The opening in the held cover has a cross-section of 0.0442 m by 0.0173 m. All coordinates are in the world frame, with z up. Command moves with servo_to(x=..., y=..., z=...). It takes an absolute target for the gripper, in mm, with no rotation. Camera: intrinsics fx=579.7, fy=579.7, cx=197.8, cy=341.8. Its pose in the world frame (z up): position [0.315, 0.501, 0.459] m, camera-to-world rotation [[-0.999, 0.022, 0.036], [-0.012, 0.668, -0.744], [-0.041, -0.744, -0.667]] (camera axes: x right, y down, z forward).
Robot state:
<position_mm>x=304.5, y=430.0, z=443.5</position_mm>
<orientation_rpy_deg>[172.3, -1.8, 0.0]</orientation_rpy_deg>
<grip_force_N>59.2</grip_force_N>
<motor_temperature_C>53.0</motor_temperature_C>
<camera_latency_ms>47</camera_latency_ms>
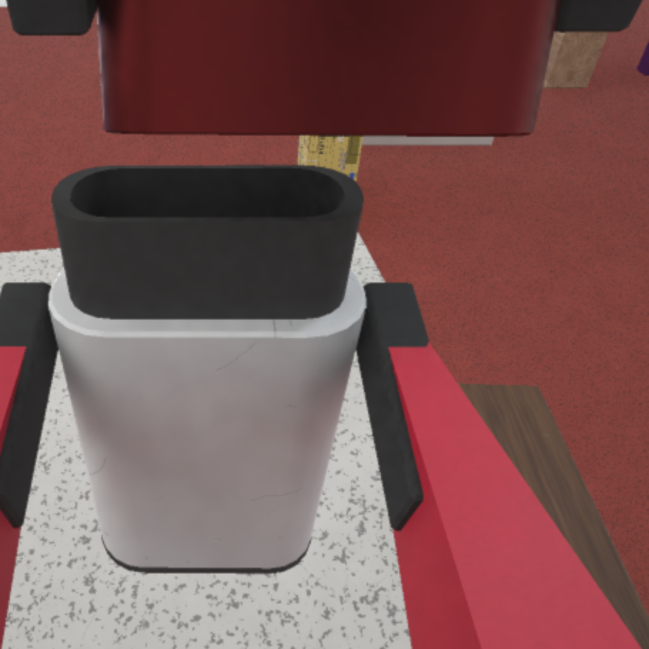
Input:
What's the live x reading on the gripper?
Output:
304.5 mm

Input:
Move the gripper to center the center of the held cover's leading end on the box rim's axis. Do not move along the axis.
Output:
servo_to(x=315.9, y=421.9, z=443.9)

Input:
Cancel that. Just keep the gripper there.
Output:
servo_to(x=304.5, y=430.0, z=443.5)
